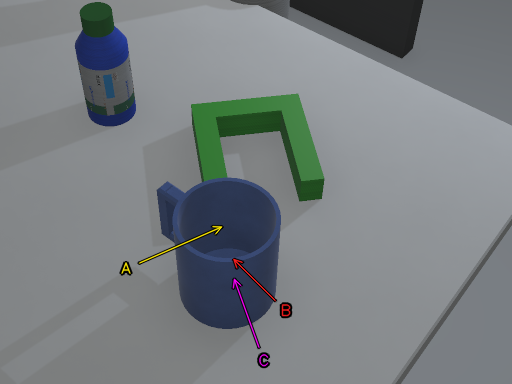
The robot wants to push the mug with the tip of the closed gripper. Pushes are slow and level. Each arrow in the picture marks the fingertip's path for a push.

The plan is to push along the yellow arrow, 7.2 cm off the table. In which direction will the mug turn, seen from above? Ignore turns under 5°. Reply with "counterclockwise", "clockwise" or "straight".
straight

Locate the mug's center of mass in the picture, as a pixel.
(221, 255)
